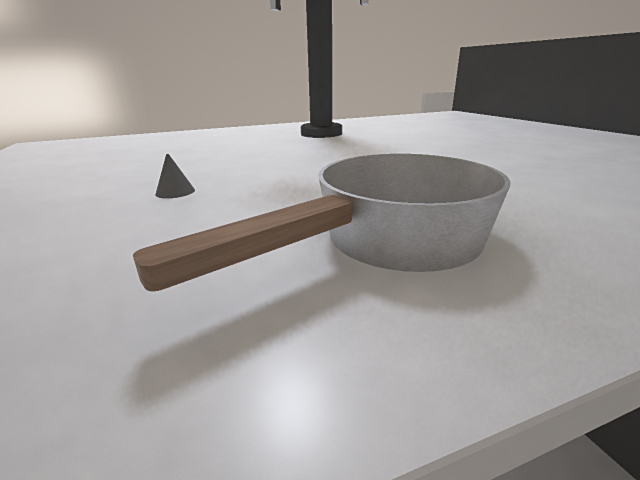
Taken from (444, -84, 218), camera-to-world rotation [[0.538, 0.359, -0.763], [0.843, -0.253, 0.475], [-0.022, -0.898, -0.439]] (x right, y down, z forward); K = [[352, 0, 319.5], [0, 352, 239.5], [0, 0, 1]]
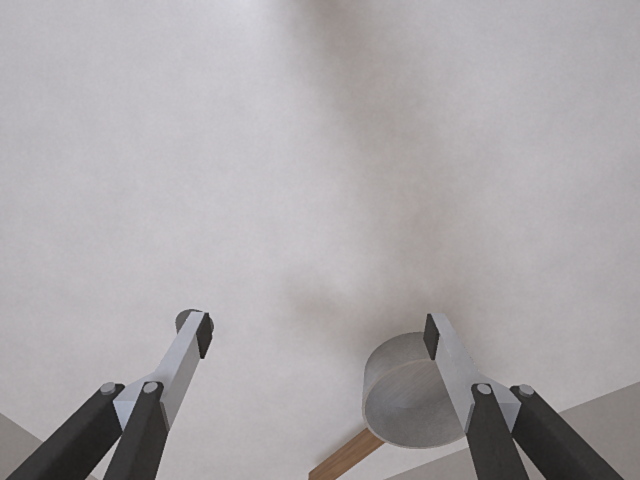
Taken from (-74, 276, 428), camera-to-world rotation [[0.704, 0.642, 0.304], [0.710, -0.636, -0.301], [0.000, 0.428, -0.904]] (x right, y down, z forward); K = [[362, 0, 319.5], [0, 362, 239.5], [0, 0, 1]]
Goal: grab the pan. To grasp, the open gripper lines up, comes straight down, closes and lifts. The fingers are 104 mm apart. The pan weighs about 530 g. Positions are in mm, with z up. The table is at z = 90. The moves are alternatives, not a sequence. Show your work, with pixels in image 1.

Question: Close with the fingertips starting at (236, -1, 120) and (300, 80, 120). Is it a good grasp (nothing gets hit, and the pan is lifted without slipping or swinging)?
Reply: Open fingertips: (261, 228) and (416, 231)
Their height above the table: 30 mm
Way in: a finger hits the pan at (422, 204).
Answer: No.

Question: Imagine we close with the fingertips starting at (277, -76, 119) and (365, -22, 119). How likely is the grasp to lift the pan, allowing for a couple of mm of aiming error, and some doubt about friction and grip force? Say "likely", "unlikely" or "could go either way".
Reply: Open fingertips: (156, 294) and (352, 359)
Their height above the table: 29 mm
Way in: a finger hits the pan at (159, 254).
Answer: unlikely
